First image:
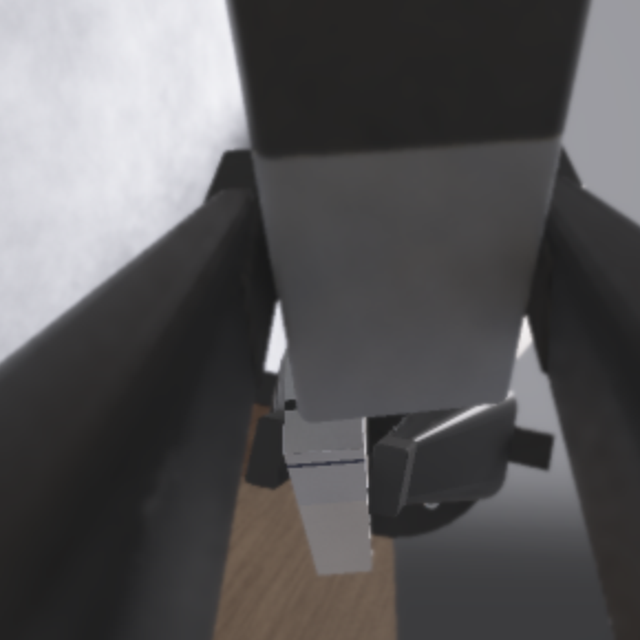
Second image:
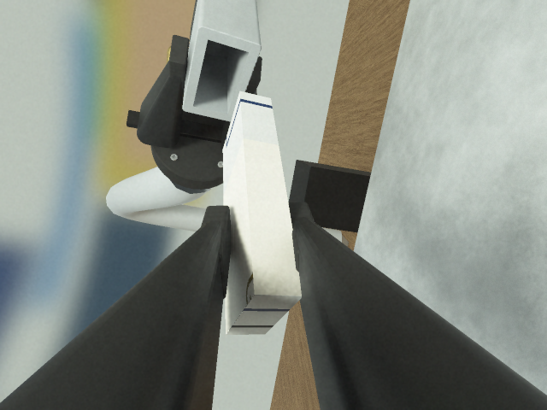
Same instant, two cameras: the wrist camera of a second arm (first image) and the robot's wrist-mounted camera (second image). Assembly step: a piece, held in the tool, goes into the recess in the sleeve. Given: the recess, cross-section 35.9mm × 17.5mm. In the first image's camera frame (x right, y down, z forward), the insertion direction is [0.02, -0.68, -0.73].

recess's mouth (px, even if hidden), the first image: (389,267)
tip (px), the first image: (322,359)
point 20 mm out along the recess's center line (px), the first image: (389,340)
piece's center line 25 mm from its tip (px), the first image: (330,416)
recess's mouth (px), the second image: (218,81)
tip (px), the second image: (245,125)
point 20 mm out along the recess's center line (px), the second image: (218,110)
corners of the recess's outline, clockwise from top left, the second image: (207,39), (248,52), (227,114), (192,106)
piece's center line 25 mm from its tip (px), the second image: (248,168)
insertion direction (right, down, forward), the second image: [-0.08, -0.84, 0.54]
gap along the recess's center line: 27.5 mm
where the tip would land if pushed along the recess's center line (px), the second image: (243,84)
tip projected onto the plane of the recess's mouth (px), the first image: (311,263)

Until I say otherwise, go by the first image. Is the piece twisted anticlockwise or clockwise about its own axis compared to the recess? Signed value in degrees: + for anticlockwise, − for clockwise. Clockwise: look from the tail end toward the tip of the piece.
2

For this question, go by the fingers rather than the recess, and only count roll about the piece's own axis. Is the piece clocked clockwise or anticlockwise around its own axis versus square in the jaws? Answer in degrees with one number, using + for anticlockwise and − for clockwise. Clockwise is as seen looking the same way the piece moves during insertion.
-18

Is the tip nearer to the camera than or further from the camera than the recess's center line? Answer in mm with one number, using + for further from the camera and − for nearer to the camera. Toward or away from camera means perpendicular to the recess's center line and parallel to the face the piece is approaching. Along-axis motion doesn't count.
1.8

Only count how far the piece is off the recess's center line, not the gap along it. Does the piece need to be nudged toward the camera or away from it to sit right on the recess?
Toward it

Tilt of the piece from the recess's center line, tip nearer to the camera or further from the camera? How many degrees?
nearer, 4 degrees

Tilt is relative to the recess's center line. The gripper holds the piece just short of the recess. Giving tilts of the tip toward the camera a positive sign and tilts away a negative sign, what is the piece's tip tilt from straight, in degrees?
+4°

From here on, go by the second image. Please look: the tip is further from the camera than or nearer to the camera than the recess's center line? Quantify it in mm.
further, 1.2 mm
